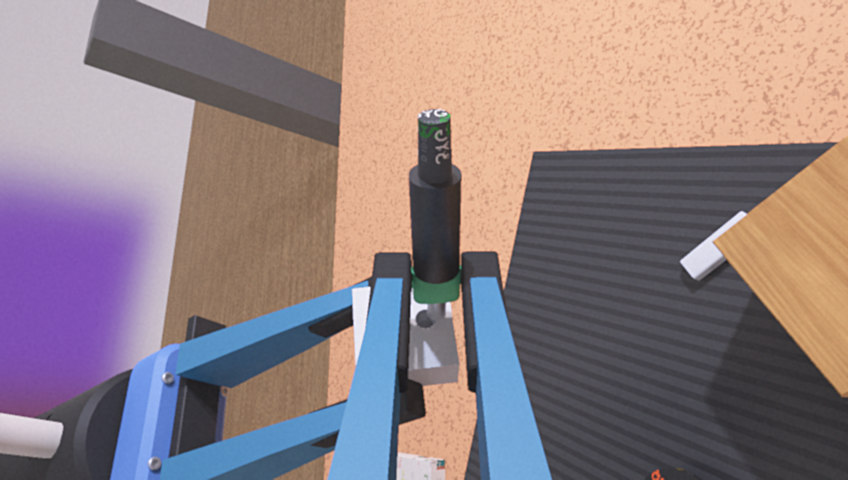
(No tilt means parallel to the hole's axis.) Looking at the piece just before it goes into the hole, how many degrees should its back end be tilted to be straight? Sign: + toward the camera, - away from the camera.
+18.1°

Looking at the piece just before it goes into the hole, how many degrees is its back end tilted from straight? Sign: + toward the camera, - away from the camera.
-18.1°

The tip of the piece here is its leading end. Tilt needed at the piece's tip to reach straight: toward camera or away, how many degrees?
Away, 18.1°

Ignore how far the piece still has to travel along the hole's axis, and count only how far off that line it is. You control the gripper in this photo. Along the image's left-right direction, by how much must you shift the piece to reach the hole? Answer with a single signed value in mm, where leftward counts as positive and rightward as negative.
+3.5 mm

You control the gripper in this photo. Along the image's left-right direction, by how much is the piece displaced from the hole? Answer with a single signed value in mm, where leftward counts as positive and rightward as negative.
-3.5 mm

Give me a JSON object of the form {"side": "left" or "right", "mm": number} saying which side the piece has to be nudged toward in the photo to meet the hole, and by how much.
{"side": "left", "mm": 3.5}
